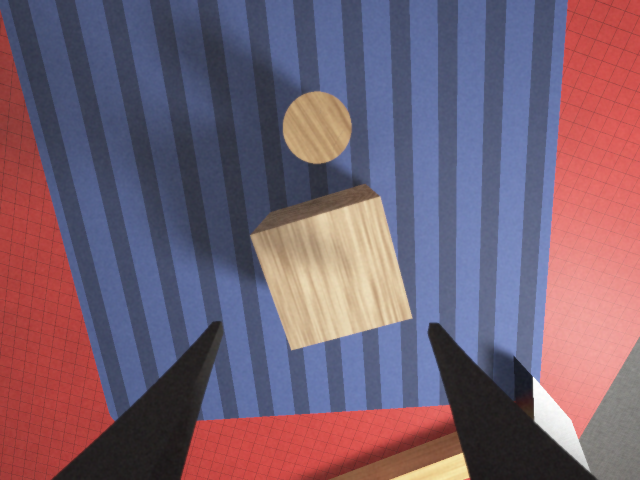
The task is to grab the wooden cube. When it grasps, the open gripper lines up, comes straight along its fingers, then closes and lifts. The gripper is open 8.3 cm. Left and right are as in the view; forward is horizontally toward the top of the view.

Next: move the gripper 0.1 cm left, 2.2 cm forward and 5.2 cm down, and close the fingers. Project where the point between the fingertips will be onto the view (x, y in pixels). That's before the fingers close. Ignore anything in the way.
(323, 242)

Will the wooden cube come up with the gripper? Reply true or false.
true

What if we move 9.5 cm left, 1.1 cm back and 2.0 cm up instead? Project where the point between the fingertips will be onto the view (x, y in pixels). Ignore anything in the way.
(62, 379)

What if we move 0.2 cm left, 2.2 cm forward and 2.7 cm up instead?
(320, 302)

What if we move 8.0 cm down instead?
(325, 264)
